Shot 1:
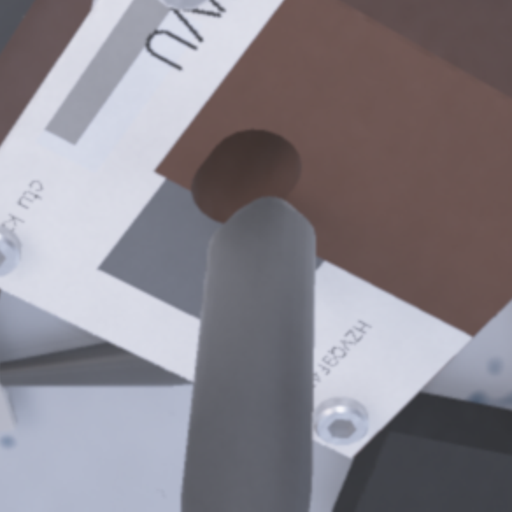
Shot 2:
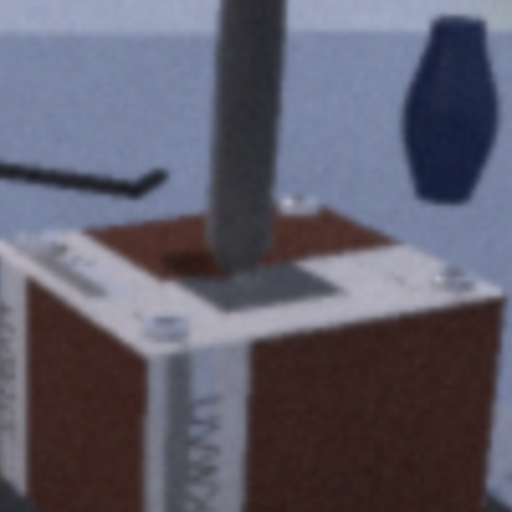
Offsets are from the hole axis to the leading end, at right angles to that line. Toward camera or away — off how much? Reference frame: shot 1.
5.2 mm away from the camera.
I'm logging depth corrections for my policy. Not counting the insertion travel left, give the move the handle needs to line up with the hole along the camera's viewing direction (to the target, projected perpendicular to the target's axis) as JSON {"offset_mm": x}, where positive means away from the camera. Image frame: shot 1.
{"offset_mm": -5.2}
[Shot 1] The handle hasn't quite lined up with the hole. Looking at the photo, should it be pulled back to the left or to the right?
It should be pulled back to the left.
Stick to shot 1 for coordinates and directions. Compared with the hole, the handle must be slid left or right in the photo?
Left
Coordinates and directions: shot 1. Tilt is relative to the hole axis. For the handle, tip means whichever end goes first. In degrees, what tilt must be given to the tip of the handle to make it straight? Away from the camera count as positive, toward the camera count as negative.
+3°
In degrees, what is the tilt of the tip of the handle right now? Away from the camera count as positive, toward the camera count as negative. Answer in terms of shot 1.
-3°
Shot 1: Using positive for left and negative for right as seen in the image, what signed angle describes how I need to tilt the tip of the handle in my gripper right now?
3°
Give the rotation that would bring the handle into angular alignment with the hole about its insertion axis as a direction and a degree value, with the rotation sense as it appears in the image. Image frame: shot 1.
anticlockwise 17 deg
